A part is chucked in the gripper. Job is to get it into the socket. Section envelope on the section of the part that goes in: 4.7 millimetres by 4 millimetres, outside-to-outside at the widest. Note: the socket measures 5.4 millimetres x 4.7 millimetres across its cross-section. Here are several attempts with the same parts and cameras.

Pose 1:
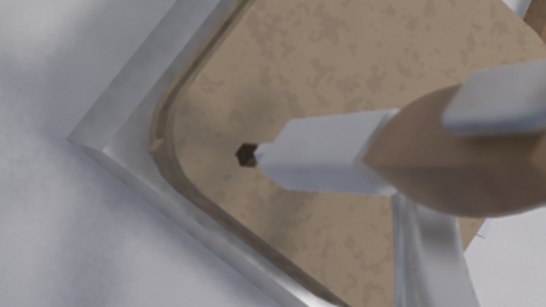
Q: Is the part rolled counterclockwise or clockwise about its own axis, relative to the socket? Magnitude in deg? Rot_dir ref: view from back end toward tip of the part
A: 0°
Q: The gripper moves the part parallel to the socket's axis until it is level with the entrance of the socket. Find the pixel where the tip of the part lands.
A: (248, 155)

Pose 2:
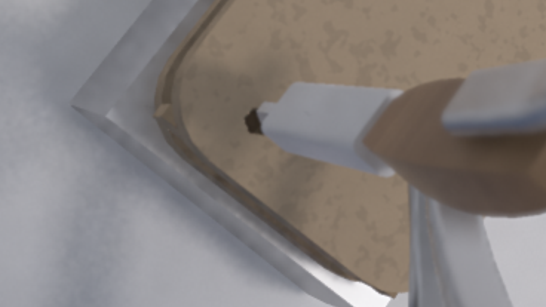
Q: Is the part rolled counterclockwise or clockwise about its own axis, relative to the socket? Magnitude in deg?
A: 0°
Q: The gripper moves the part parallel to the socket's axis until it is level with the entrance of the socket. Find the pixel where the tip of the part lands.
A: (264, 113)

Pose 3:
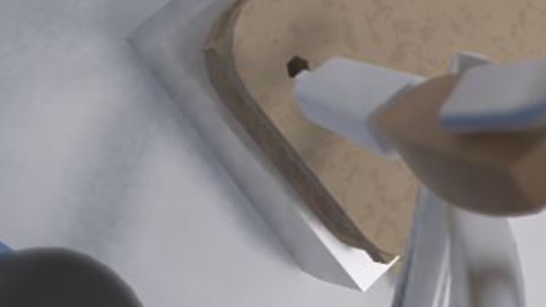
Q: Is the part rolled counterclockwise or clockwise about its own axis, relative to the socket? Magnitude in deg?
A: Clockwise, 1°
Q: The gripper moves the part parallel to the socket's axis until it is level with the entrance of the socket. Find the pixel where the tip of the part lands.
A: (275, 87)

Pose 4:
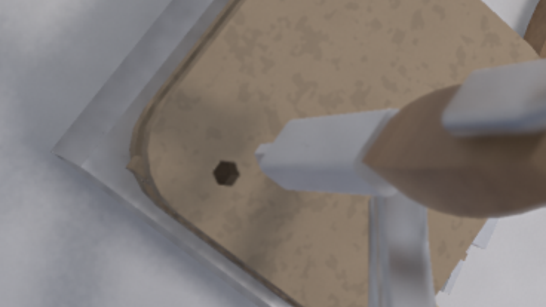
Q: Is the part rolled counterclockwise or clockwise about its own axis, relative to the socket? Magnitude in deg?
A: Counterclockwise, 1°
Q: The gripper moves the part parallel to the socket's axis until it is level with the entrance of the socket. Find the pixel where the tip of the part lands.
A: (255, 154)

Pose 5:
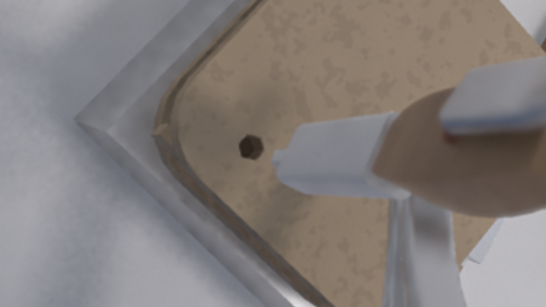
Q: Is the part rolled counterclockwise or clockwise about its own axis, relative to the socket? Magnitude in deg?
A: Counterclockwise, 18°
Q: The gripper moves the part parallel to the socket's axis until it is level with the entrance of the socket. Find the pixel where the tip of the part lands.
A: (265, 160)

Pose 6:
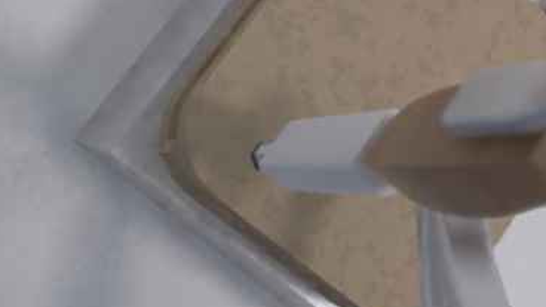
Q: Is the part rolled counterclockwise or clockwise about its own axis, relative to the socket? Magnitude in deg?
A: 0°
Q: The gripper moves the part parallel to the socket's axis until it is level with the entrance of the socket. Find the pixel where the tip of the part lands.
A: (265, 156)

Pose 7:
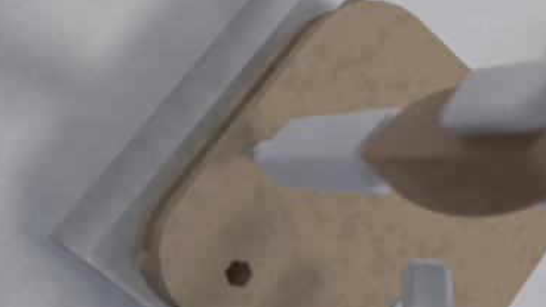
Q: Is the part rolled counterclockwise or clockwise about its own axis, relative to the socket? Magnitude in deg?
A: Clockwise, 5°
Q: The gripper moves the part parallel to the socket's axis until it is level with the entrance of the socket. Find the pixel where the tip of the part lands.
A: (263, 153)

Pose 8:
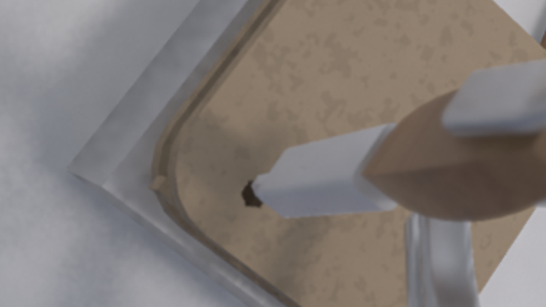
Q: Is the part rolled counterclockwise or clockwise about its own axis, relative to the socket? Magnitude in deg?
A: 0°
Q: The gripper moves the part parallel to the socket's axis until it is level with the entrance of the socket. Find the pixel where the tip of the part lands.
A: (262, 186)
